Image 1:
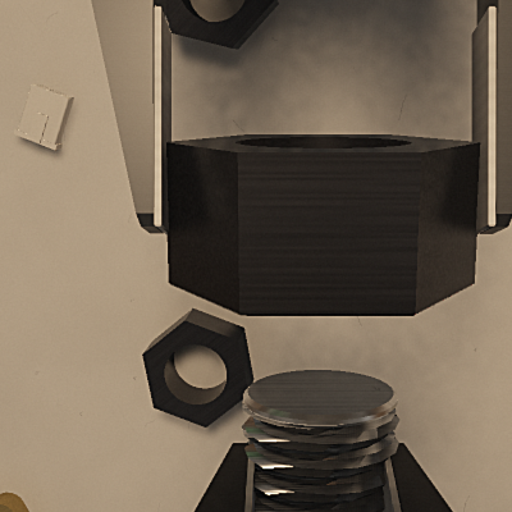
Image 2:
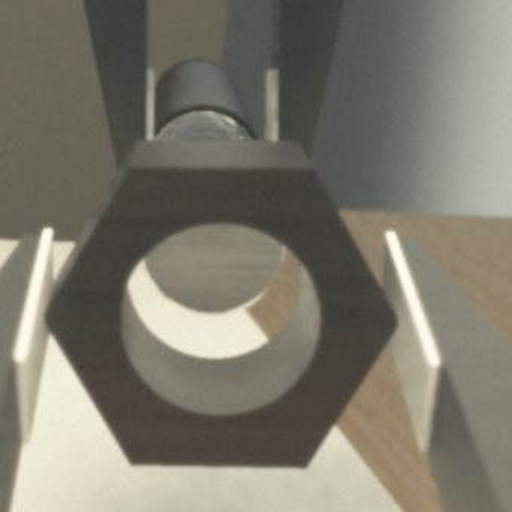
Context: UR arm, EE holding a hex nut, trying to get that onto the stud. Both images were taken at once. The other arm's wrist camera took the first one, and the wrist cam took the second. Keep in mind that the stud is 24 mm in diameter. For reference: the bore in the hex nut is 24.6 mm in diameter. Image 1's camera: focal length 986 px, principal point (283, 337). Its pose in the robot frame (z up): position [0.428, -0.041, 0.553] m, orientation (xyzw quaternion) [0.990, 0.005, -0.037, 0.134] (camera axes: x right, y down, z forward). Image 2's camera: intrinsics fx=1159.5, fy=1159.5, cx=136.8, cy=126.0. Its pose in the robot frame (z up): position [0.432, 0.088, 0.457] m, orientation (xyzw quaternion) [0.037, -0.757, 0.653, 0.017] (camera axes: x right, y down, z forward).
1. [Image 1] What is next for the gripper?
It's lined up and straight, so push it straight on.
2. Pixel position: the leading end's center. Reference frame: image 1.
(321, 285)
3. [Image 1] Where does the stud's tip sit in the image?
(320, 390)
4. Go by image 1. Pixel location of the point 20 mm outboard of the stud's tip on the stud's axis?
(321, 258)
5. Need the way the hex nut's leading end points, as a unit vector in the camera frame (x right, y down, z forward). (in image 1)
[0.00, 0.97, 0.26]
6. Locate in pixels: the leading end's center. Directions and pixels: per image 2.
(215, 274)
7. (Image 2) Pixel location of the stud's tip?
(211, 245)
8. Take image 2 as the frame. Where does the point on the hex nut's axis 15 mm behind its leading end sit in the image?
(218, 307)
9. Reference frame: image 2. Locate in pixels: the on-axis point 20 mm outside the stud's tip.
(216, 282)
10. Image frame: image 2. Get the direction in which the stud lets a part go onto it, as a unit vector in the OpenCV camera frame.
[0.03, -0.15, 0.99]
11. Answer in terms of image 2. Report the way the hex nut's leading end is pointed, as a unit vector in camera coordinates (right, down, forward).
[0.04, -0.15, 0.99]
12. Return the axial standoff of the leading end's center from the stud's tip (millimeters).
16.1
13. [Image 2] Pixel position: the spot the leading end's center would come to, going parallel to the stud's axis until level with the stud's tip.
(211, 245)
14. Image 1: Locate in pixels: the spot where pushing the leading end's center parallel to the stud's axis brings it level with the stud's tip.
(320, 390)
